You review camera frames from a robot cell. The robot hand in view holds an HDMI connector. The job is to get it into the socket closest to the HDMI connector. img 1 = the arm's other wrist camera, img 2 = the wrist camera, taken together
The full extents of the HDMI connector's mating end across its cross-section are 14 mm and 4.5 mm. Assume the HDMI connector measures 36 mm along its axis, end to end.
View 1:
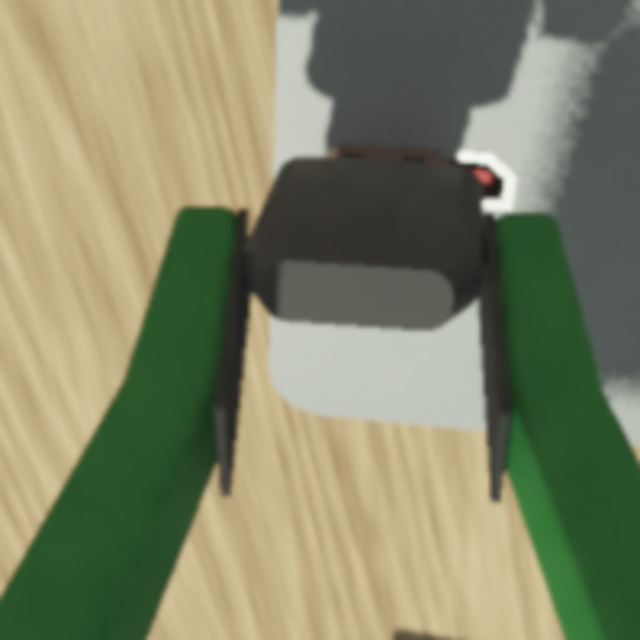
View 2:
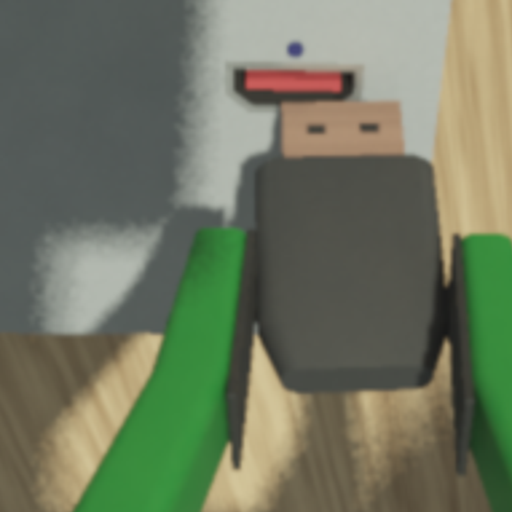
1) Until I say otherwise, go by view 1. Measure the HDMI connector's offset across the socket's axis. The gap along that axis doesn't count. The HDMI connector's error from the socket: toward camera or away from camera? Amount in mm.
Toward camera, 2.1 mm.
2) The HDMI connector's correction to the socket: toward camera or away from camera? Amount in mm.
Away from camera, 2.1 mm.
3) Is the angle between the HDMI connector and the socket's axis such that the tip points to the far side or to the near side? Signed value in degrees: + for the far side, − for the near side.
18
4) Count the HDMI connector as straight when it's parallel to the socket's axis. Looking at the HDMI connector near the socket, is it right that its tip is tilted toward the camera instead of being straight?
No
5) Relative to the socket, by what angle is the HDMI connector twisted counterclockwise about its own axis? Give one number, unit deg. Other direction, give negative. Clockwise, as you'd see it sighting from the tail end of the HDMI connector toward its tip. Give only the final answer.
2
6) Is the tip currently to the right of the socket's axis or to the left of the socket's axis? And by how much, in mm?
5.6 mm left
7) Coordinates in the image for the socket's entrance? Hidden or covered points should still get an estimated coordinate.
(437, 176)
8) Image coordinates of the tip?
(385, 166)
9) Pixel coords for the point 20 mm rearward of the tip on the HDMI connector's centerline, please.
(371, 230)
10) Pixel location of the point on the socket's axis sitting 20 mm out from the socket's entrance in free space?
(428, 298)
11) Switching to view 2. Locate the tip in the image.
(340, 112)
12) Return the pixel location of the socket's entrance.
(294, 88)
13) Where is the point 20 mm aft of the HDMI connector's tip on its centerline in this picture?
(349, 251)
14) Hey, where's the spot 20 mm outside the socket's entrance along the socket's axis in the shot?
(297, 185)
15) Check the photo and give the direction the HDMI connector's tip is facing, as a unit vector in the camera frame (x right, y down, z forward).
[-0.05, -0.86, 0.51]
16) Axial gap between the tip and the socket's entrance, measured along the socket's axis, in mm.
1.9 mm
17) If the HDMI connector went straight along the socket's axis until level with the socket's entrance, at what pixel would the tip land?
(339, 104)
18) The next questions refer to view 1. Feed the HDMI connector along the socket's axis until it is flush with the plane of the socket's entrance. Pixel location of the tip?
(386, 155)
